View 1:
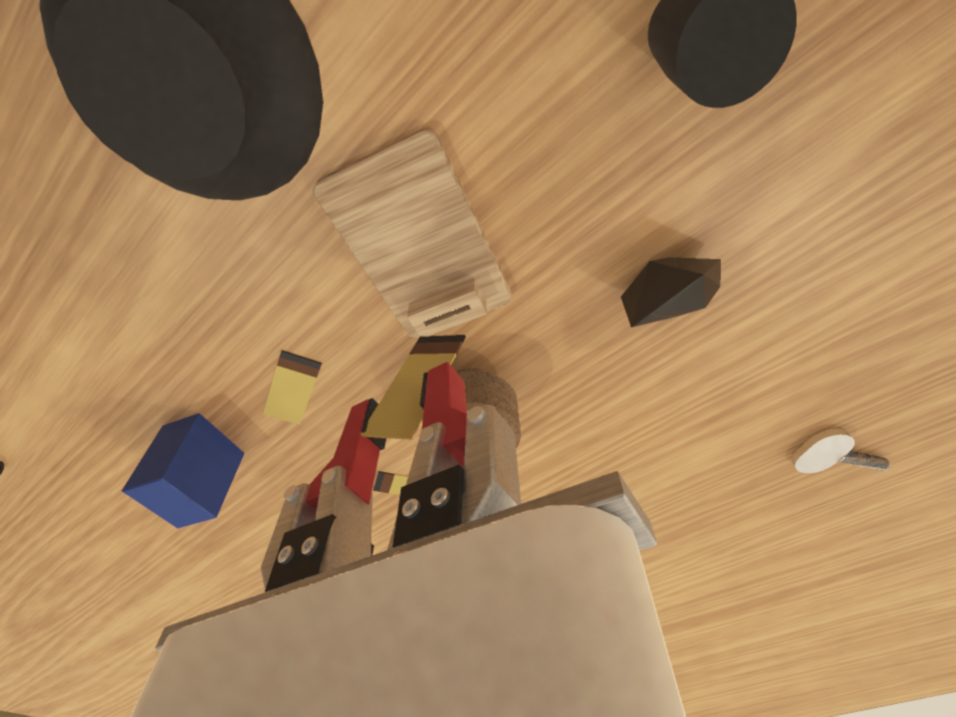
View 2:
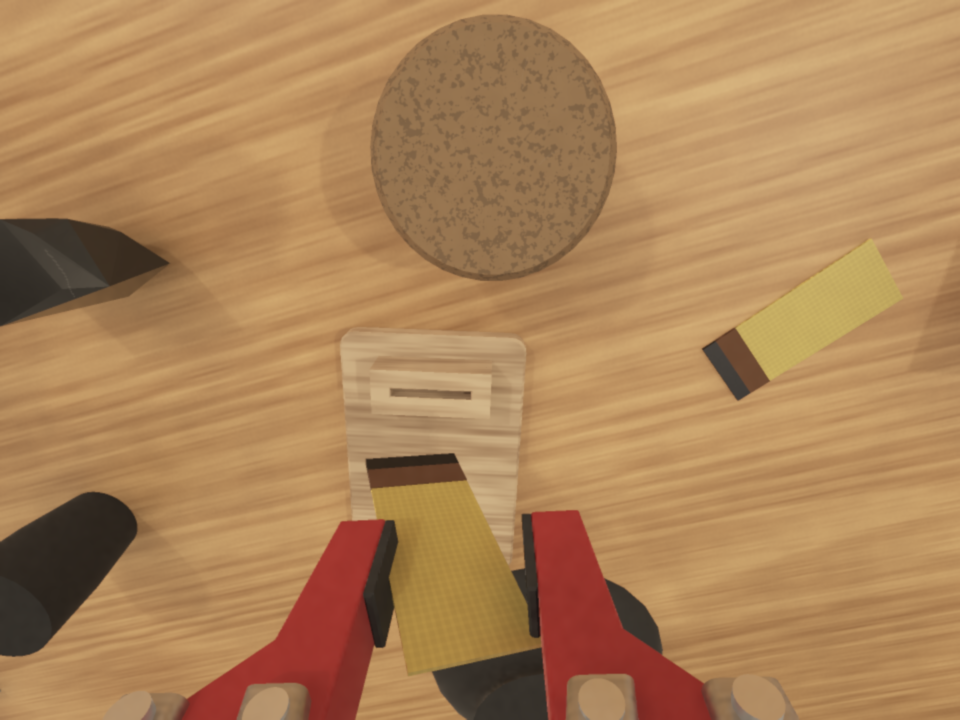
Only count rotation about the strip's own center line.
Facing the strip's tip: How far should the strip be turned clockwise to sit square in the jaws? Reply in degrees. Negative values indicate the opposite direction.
13
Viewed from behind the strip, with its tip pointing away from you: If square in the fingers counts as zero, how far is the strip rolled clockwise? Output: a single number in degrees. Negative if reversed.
13
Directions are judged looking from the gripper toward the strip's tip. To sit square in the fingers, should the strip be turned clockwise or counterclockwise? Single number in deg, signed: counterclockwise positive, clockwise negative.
13
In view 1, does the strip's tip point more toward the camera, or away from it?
Away
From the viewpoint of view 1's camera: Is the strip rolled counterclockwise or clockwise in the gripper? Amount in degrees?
Clockwise, 13°
